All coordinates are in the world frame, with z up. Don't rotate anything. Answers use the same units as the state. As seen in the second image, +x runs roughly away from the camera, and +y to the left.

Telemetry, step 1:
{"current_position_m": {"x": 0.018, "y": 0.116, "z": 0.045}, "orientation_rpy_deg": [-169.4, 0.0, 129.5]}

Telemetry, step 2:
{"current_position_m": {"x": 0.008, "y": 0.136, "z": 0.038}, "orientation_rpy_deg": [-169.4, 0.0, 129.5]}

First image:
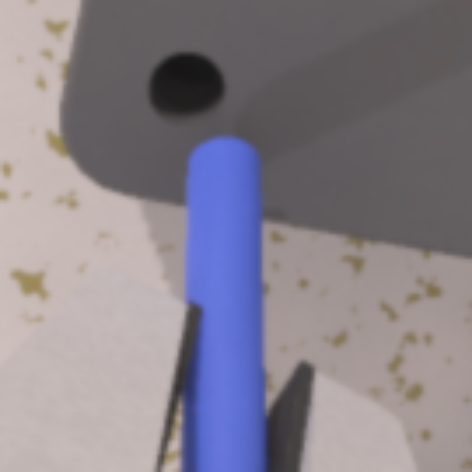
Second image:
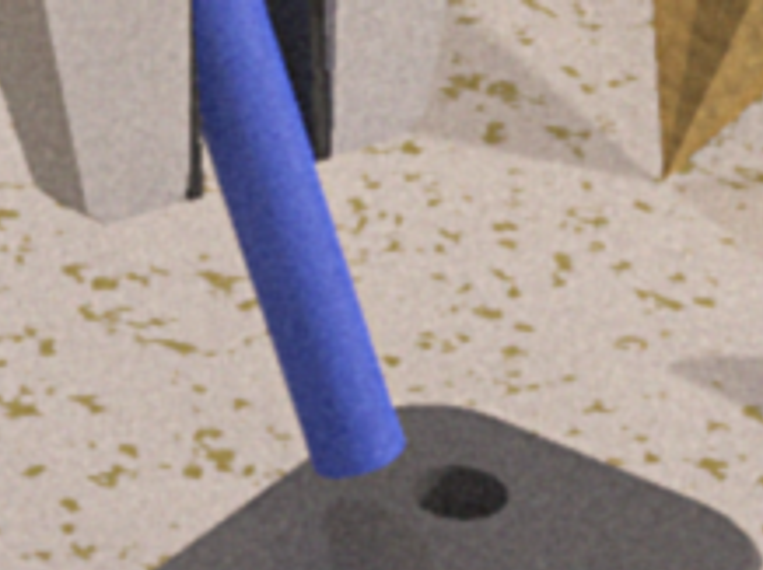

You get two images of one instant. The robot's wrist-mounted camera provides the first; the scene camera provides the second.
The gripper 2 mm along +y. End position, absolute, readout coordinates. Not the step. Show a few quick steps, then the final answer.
Now at {"x": 0.008, "y": 0.136, "z": 0.038}
Move by {"x": 0.000, "y": 0.002, "z": 0.000}
x: 0.008 + 0.000 = 0.008
y: 0.136 + 0.002 = 0.138
z: 0.038 + 0.000 = 0.038
So: {"x": 0.008, "y": 0.138, "z": 0.038}
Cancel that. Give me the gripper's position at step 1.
{"x": 0.018, "y": 0.116, "z": 0.045}
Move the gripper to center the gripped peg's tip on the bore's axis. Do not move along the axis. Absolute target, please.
{"x": 0.009, "y": 0.130, "z": 0.038}
